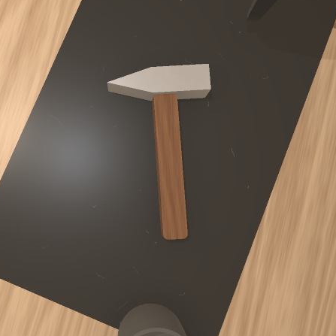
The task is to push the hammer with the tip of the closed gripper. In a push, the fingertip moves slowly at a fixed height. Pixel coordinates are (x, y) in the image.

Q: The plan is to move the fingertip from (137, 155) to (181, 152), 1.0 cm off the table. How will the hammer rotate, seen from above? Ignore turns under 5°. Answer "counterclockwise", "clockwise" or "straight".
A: counterclockwise
